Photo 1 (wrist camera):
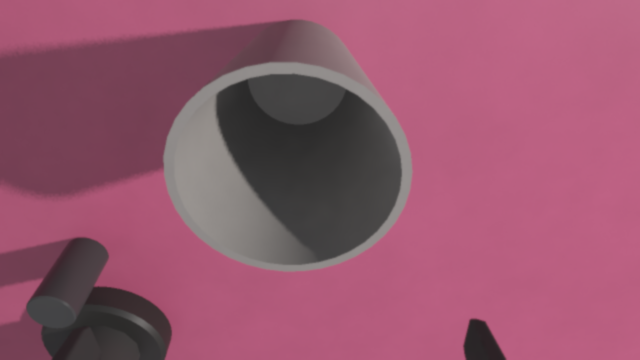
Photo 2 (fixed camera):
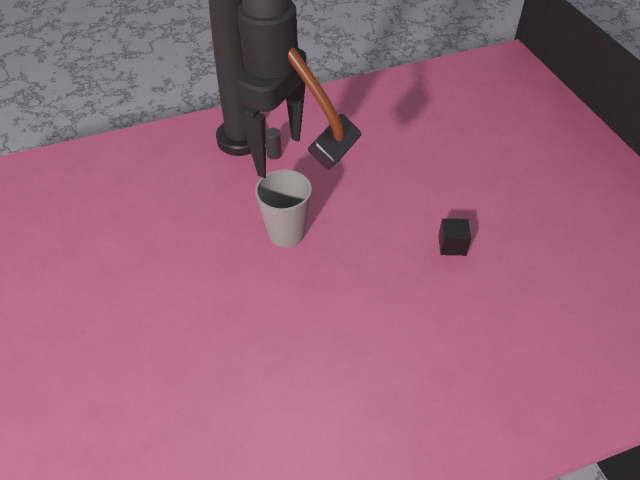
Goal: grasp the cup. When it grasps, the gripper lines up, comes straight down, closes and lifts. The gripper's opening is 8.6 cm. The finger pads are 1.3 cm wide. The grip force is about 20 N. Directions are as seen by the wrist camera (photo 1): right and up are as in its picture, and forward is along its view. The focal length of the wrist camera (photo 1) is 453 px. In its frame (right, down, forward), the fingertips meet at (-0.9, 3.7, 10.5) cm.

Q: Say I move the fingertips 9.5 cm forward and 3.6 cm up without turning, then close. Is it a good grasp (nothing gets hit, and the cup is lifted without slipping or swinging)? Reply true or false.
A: true

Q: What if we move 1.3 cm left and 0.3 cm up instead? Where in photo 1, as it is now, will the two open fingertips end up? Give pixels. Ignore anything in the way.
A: (41, 328) and (411, 320)

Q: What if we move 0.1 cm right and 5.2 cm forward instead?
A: (174, 287) and (421, 282)

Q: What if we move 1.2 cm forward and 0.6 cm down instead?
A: (118, 347) and (451, 340)

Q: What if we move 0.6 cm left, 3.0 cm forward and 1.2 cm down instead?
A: (125, 345) and (412, 339)
